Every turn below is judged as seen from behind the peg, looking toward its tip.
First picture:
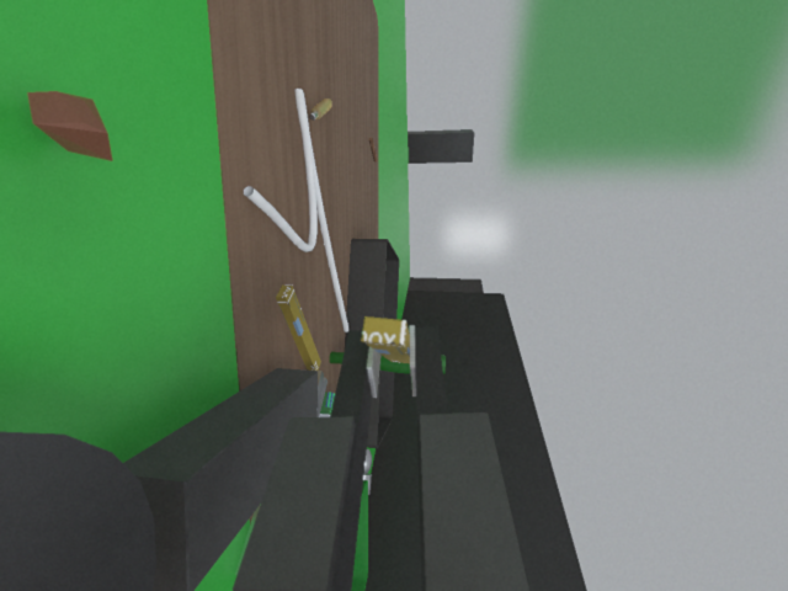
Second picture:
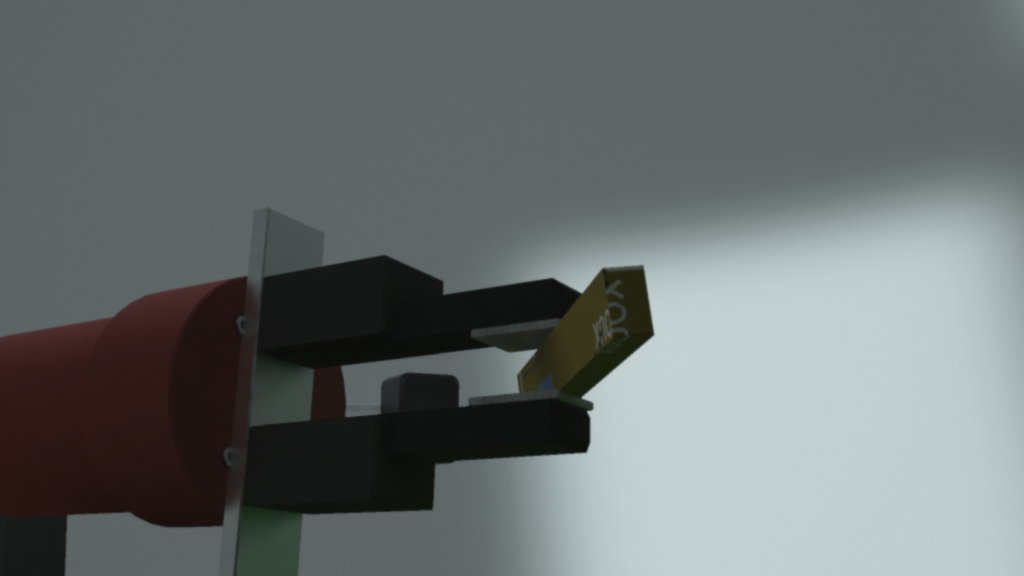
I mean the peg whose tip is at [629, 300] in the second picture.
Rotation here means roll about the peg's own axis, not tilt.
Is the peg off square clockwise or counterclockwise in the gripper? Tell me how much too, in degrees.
Clockwise, 8°
